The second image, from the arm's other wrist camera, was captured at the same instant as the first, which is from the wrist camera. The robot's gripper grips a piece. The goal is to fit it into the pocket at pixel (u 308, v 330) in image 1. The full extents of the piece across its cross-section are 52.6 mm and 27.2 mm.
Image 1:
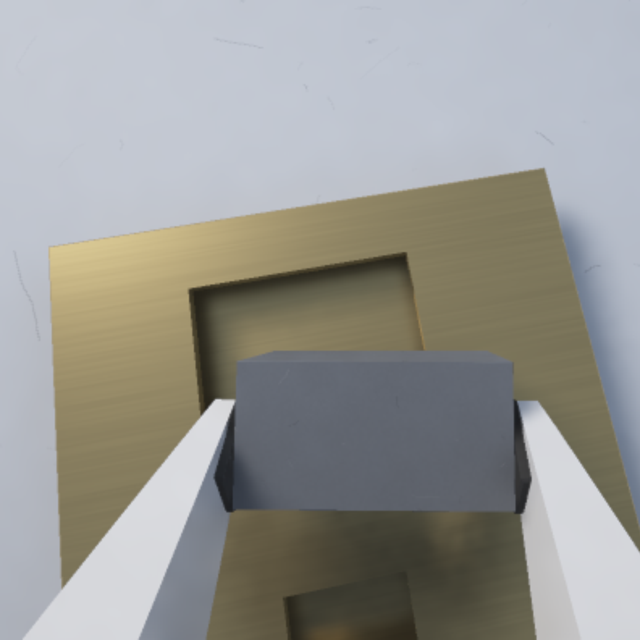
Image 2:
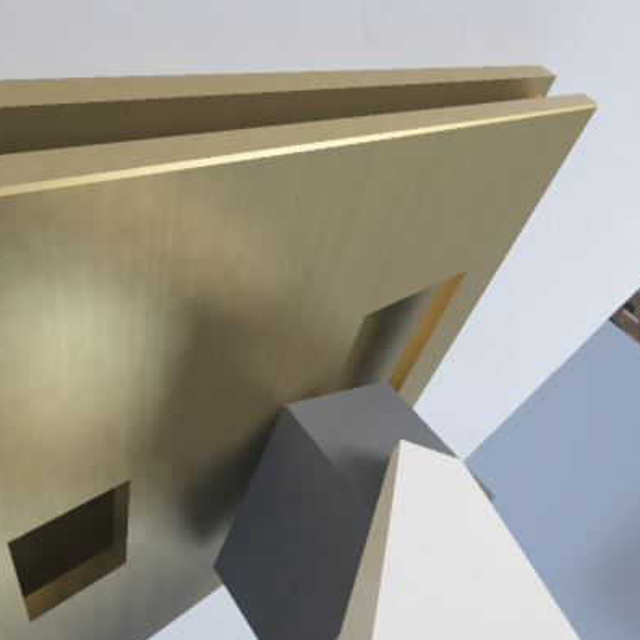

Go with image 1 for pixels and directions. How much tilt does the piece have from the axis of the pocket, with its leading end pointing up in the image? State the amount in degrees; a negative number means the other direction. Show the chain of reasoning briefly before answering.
Leading end at [381, 406]
30 mm back along its center line: [374, 431]
If it were straight, that would be at [383, 408]
The difference has a component of 22.9 px down in the image
At about 5.36 px/mm, that's 22.9 / 5.36 = 4.3 mm
Its tail end leans asin(4.3 / 30) = 8° that way, so its leading end points up in the image
=> 8
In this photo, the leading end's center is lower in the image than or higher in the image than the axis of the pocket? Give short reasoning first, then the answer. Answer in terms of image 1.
Leading end at [381, 406], pocket at [308, 330]
Gap along the axis ≈ 3.5 mm
Pushed straight in, it lands at [380, 406]
Its miss has a component of 75.5 px down in the image
Scale that way ≈ 3.99 px/mm
Offset = 75.5 / 3.99 = 18.9 mm
=> lower
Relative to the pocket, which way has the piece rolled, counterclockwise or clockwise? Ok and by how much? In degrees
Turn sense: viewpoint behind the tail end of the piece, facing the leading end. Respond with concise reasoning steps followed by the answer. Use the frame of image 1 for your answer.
Across its leading end, its midline runs from [274, 406] to [488, 407]
Matched to the pocket, that would run from [275, 426] to [486, 387]
So it's rolled about 10° clockwise
=> clockwise, 10 degrees
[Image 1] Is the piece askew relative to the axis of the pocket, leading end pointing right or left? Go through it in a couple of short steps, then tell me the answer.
Leading end at [381, 406]
30 mm back along its center line: [374, 431]
If it were straight, that would be at [383, 408]
The difference has a component of 8.6 px left
At about 5.15 px/mm, that's 8.6 / 5.15 = 1.7 mm
Its tail end leans asin(1.7 / 30) = 3° that way, so its leading end points right
=> right
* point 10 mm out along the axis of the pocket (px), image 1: [303, 326]
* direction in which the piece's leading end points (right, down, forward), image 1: [0.02, 0.11, 0.99]
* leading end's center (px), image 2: [296, 477]
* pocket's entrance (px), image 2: [373, 385]
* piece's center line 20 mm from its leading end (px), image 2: [349, 547]
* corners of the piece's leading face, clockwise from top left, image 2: [284, 404], [386, 380], [303, 526], [212, 566]
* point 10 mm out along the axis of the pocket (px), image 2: [403, 415]
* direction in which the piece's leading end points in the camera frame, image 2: [-0.61, -0.66, 0.43]
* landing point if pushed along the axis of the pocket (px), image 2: [286, 465]
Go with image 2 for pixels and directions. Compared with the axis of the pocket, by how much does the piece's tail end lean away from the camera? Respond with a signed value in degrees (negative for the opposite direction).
-8
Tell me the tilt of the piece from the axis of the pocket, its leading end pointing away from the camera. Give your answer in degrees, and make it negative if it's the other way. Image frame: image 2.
8
